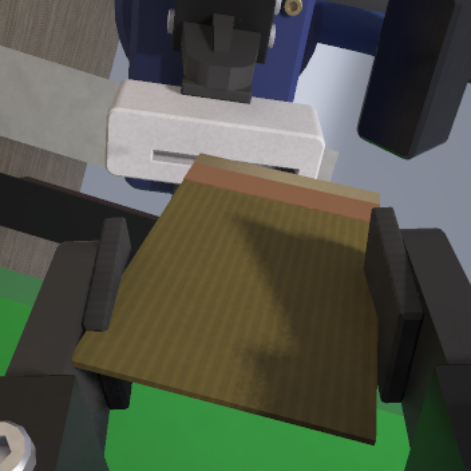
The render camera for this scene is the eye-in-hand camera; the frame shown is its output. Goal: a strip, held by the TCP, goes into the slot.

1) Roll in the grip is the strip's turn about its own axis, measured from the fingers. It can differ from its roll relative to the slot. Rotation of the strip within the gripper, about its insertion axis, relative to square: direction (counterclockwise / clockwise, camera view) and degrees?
clockwise, 11°
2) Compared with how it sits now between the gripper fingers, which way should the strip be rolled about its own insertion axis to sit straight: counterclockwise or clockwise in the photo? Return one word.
counterclockwise
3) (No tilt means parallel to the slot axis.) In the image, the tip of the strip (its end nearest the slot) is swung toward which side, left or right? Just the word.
right
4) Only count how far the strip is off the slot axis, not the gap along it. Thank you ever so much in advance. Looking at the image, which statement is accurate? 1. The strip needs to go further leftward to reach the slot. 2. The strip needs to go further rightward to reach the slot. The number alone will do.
1
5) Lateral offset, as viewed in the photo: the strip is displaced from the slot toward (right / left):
Right
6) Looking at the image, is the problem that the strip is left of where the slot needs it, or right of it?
It's right of it.
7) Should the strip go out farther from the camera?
Yes
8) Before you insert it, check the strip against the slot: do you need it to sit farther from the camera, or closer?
Farther
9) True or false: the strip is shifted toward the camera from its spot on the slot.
True
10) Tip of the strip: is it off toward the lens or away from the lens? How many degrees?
Away from the lens, 5°
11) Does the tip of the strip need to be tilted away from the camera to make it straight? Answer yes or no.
no
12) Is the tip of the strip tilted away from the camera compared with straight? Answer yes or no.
yes
